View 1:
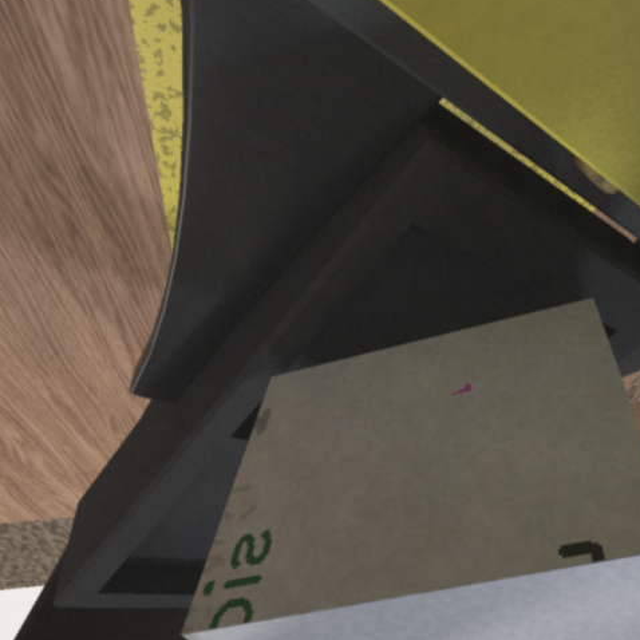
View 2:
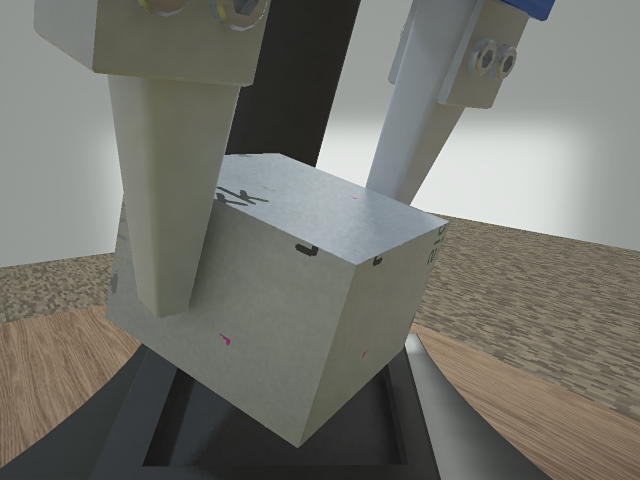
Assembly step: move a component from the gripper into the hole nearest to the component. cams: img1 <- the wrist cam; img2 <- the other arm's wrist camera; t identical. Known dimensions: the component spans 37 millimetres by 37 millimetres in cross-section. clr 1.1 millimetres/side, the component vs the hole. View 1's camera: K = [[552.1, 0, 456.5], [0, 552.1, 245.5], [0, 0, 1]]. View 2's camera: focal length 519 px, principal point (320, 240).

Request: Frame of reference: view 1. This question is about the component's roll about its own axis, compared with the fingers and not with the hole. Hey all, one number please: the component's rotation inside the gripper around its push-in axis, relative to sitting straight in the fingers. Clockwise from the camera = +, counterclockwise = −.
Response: -12°
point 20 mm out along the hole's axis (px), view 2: (279, 280)

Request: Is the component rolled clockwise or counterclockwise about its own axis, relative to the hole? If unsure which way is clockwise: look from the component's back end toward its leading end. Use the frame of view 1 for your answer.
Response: clockwise
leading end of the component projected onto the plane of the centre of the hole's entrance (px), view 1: (452, 380)

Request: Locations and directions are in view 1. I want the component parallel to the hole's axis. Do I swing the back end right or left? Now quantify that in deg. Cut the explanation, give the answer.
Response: 13° right

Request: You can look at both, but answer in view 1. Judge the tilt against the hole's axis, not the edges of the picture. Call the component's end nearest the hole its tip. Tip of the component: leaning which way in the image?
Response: Right
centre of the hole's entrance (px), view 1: (435, 380)
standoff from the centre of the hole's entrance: 0.0099 m
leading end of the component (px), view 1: (472, 441)
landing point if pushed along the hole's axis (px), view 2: (269, 380)

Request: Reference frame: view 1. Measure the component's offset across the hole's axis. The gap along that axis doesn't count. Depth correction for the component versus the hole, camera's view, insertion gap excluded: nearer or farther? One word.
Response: nearer

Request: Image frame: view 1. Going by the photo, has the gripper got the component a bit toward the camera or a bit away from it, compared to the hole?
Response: A bit away from the camera, 1.2 mm.
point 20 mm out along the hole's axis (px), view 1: (479, 522)
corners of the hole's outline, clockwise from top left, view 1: (412, 222), (617, 330), (450, 478), (230, 437)
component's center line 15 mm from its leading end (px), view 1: (478, 563)

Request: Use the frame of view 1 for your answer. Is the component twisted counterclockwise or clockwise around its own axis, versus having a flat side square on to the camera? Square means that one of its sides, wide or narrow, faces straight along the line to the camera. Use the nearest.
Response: counterclockwise
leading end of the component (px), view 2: (267, 335)

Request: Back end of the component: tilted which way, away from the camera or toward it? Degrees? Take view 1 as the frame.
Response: Toward the camera, 9°

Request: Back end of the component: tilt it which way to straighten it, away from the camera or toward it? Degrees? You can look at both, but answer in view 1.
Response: Away from the camera, 9°
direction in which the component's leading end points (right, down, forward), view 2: [-0.26, 0.91, 0.32]
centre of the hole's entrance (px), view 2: (282, 377)
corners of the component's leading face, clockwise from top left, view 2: (104, 318), (249, 268), (402, 349), (297, 448)
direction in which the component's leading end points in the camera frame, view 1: [-0.02, -0.55, 0.84]

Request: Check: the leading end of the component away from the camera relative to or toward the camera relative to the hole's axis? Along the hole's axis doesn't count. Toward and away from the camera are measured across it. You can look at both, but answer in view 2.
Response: toward

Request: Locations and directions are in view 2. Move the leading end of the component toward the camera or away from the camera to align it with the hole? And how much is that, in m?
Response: 0.0008 m away
